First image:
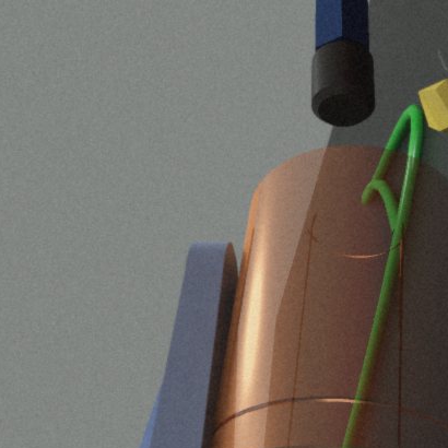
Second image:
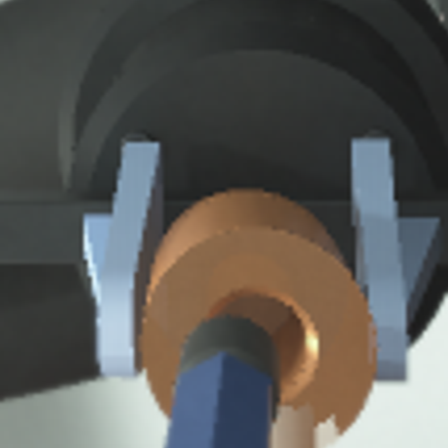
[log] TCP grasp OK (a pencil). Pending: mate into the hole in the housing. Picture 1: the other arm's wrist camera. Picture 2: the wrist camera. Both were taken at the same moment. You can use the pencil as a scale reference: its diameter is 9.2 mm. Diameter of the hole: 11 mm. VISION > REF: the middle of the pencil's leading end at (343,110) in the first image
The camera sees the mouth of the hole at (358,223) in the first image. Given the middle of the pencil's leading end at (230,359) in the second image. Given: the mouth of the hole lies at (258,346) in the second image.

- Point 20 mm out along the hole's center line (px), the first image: (365,109)
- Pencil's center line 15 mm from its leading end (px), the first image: (342,34)
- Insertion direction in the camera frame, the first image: [-0.05, 0.79, -0.61]
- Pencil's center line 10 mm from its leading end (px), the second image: (225,402)
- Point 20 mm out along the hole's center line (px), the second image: (266,394)
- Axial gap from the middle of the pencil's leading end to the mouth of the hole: 24 mm
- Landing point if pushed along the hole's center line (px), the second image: (226,307)
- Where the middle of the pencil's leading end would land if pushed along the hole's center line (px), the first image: (331,244)
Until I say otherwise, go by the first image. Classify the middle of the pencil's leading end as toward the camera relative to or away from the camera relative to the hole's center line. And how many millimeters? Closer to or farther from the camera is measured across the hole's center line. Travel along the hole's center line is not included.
4 mm away
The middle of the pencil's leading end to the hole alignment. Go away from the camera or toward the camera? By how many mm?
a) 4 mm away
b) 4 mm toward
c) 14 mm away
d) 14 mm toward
b
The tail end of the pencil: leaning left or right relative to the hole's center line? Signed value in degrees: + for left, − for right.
4
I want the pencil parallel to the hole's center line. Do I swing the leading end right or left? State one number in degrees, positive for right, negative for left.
-4
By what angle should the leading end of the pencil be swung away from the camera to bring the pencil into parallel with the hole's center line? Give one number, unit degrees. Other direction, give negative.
-8
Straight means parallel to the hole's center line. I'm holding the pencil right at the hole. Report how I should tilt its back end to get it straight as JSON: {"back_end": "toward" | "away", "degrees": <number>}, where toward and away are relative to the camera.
{"back_end": "away", "degrees": 8}
